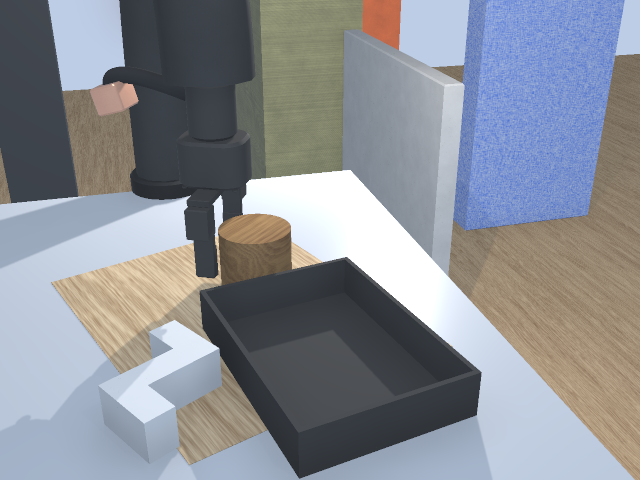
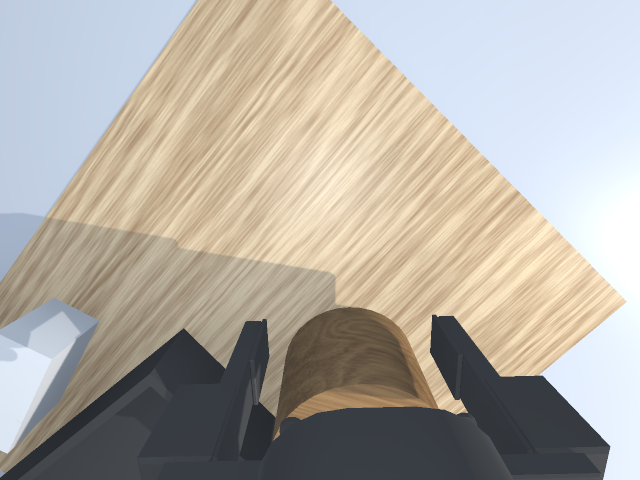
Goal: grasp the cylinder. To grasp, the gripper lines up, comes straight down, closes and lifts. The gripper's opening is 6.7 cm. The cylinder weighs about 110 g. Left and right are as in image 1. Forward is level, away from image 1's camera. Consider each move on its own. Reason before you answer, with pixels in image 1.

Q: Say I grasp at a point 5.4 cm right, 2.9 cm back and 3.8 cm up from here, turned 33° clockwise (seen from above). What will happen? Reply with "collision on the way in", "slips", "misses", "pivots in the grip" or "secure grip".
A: Open fingertips: [248, 245] and [305, 221]
Their height above the table: 6.4 cm
Way in: clear.
Between the pads: nothing. They close 0.7 cm short of it.
Answer: misses

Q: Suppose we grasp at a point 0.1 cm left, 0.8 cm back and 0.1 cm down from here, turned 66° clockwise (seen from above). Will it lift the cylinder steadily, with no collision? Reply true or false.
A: Open fingertips: [182, 265] and [256, 258]
Their height above the table: 2.5 cm
Way in: a finger hits the cylinder at [257, 230].
Answer: false
